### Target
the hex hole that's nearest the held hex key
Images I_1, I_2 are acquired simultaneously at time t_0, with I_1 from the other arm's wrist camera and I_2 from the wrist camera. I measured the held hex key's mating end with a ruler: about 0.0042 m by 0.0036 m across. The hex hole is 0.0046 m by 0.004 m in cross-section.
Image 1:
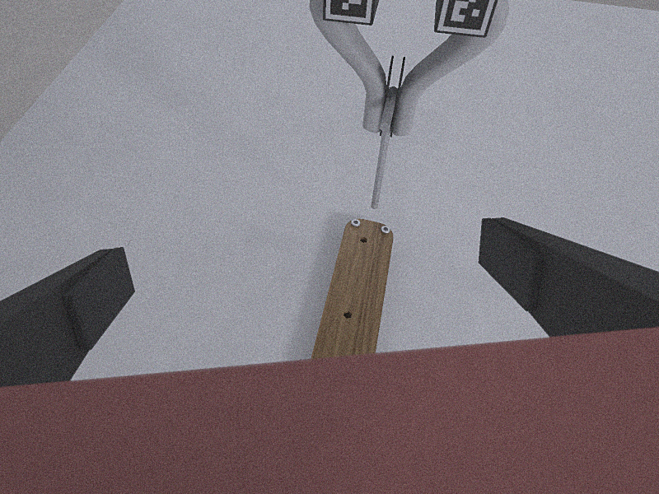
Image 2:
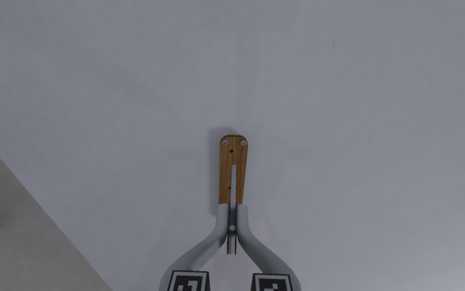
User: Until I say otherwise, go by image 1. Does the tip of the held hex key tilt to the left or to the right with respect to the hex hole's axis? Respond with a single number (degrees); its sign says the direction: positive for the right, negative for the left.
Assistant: 4
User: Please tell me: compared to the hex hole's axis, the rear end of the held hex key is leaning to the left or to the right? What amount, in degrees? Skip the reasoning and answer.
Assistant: Left, 4 degrees
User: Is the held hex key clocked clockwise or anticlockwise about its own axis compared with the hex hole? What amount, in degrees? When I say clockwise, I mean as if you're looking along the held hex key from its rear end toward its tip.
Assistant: Can't tell exactly from this view: probably between 25 degrees clockwise and 18 degrees anticlockwise. A closer look or another angle would help.
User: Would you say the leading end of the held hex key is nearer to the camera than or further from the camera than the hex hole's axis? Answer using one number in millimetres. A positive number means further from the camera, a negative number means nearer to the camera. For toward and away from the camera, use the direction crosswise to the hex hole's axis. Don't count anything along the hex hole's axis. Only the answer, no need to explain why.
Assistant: 0.8
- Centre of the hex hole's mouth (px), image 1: [363, 239]
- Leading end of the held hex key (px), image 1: [374, 206]
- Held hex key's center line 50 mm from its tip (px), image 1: [387, 127]
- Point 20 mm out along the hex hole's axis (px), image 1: [369, 216]
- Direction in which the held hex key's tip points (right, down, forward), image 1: [-0.02, 0.62, 0.78]
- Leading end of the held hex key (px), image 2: [234, 166]
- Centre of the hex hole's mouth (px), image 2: [231, 151]
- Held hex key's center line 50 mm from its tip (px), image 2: [232, 209]
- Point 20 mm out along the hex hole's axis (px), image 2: [232, 162]
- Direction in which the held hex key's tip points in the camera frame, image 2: [0.02, -0.51, 0.86]
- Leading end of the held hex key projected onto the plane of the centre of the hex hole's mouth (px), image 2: [232, 150]
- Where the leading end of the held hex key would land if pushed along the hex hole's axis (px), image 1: [365, 239]
